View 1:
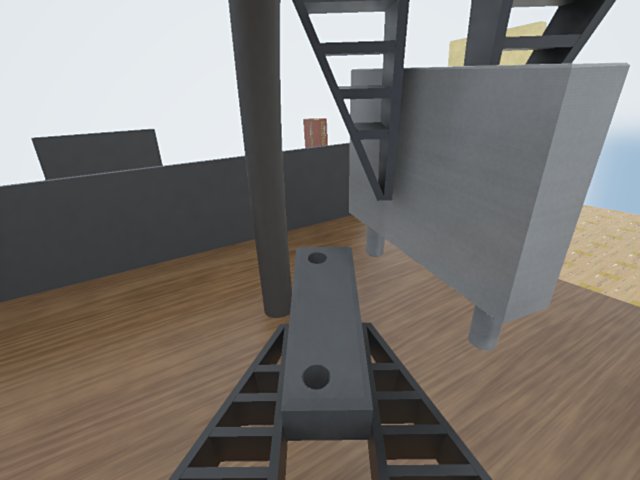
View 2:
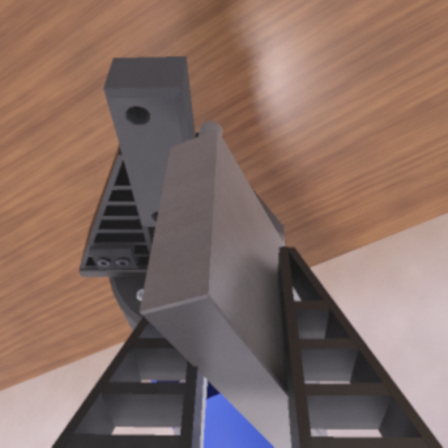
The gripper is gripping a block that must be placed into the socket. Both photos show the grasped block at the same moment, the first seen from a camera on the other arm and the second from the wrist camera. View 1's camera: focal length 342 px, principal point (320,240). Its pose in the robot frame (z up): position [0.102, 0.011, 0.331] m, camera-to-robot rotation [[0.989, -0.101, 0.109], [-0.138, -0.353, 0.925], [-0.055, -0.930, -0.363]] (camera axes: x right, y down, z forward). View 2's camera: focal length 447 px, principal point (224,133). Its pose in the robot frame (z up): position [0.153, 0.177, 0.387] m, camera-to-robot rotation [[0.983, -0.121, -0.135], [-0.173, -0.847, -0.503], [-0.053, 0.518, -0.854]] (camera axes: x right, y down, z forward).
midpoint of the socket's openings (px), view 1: (317,305)
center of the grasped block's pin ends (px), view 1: (417,289)
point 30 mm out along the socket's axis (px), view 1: (313,221)
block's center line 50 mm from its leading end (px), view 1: (440,105)
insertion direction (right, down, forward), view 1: [0.02, 0.82, 0.57]
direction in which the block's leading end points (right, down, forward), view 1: [0.03, 0.89, 0.45]
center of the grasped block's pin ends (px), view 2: (245,187)
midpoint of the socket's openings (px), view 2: (151,172)
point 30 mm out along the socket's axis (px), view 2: (136,258)
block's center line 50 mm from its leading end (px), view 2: (249,351)
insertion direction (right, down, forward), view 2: [0.01, -0.70, 0.71]
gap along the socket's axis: 6.3 mm
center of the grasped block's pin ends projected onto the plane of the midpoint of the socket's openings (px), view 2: (245,172)
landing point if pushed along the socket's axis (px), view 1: (414,304)

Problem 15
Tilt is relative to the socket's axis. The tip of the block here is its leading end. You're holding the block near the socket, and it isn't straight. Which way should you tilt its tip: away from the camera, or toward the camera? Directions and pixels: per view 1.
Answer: away

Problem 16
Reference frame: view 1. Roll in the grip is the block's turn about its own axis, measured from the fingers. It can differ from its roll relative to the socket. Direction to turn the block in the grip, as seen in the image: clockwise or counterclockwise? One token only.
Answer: clockwise

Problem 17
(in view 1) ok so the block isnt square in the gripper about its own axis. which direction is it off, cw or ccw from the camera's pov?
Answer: ccw

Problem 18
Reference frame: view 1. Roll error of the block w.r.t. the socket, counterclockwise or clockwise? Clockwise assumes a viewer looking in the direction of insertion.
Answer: counterclockwise

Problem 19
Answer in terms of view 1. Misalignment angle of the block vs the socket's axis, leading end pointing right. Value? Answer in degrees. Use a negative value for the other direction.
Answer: 2

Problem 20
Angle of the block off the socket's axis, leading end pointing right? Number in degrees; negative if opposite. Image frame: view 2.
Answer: 1
